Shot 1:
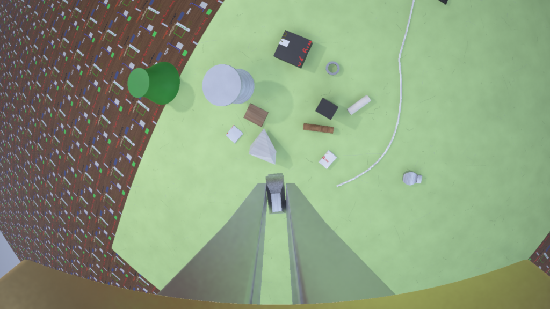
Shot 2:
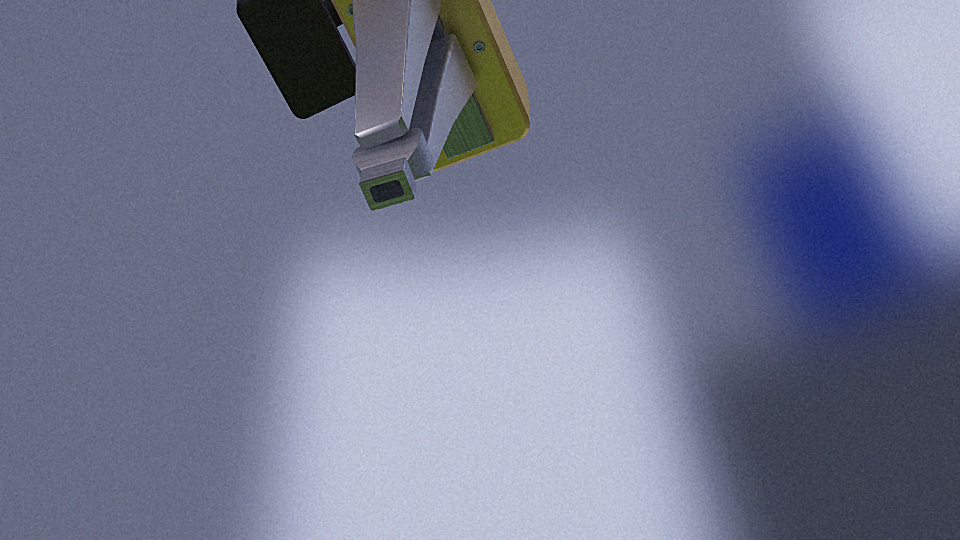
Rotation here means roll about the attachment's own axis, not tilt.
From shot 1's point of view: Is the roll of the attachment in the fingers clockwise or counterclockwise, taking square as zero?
Counterclockwise
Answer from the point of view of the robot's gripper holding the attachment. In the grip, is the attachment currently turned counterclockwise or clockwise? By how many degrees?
Counterclockwise, 4.6°
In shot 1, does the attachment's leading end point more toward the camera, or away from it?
Away
